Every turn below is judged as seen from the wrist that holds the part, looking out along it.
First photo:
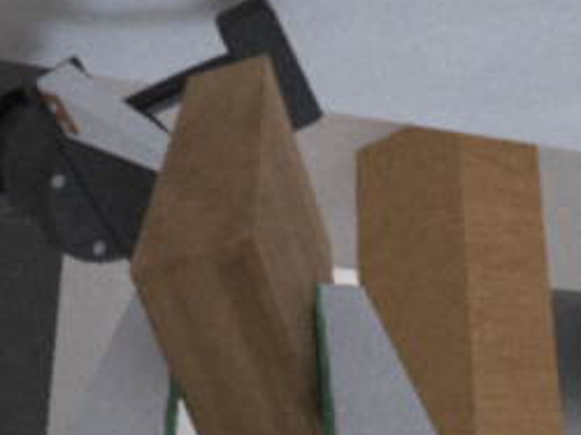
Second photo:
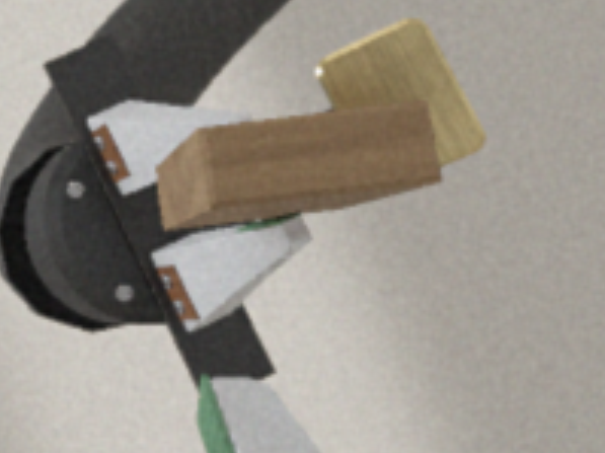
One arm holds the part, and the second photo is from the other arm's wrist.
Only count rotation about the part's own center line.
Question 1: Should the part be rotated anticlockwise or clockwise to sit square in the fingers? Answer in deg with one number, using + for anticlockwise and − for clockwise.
-17.7

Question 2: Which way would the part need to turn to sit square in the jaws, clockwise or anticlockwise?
clockwise
